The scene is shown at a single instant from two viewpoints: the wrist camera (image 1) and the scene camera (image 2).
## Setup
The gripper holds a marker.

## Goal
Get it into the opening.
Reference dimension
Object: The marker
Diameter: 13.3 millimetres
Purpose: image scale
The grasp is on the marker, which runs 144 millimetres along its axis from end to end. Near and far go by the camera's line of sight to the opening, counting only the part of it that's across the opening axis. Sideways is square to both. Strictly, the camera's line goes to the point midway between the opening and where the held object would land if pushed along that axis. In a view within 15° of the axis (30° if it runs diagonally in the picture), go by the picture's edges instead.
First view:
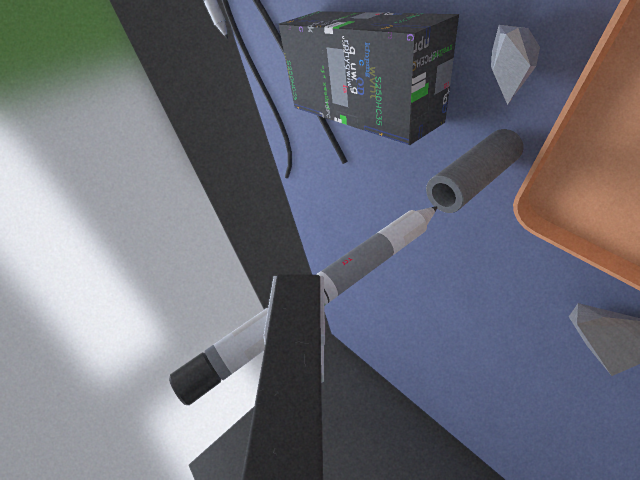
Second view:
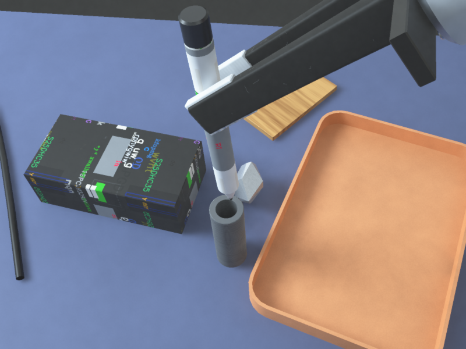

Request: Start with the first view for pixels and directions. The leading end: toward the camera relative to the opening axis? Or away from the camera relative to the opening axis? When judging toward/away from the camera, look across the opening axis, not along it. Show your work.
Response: The first view: leading end at (436, 207), opening at (443, 195)
The second view: leading end at (231, 199), opening at (226, 208)
Let g be the gap along the axis, d the offset away from the first view's camera, and s the offset downward in the first view
s ≈ 2.8 mm
In the first view it looks 6.5 mm out along the axis: 0.7 g + 0.71 d - 0.01 s = 6.5
In the second view it looks 5.6 mm out along the axis: 0.53 g - 0.48 d - 0.7 s = 5.6
Solving: g = 11.9 mm, d = -2.6 mm
Answer: toward
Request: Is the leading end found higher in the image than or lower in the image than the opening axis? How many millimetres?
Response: lower, 2.8 mm
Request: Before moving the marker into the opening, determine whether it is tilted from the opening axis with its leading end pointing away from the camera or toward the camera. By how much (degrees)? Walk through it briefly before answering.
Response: Leading end at (436, 207)
50 mm back along its center line: (367, 256)
If it were straight, that would be at (372, 259)
The difference has a component of 1.7 px away from the camera
At about 1.05 px/mm, that's 1.7 / 1.05 = 1.6 mm
Its back end leans asin(1.6 / 50) = 2° that way, so its leading end points toward the camera
Answer: toward, 2°
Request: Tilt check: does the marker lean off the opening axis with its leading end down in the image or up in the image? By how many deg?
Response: down, 3°
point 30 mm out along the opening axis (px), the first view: (409, 222)
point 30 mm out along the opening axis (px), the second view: (223, 183)
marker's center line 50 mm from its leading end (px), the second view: (221, 151)
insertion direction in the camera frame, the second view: [0.05, 0.58, 0.82]
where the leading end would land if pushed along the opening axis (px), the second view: (232, 209)
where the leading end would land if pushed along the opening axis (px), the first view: (449, 196)
